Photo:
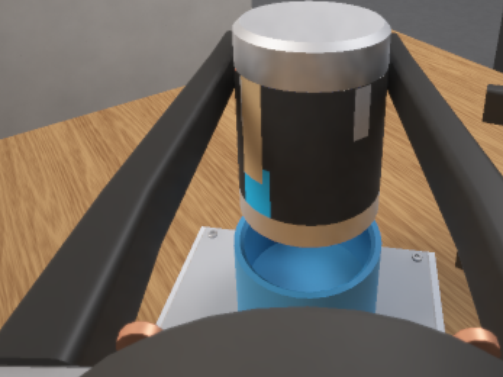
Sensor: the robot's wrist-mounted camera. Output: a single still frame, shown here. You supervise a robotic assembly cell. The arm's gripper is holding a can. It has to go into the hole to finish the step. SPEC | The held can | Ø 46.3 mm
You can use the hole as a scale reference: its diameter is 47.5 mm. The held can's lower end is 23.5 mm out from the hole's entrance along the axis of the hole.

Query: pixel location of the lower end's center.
(309, 202)
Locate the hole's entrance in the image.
(307, 235)
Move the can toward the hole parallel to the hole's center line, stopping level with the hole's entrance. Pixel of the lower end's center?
(308, 255)
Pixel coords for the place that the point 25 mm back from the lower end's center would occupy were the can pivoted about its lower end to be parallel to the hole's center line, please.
(310, 139)
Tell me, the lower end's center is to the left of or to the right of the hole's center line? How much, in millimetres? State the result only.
0 mm
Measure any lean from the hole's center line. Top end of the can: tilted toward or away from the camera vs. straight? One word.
away
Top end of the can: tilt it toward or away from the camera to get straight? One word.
toward
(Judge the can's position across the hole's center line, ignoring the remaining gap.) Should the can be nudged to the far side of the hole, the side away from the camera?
Yes
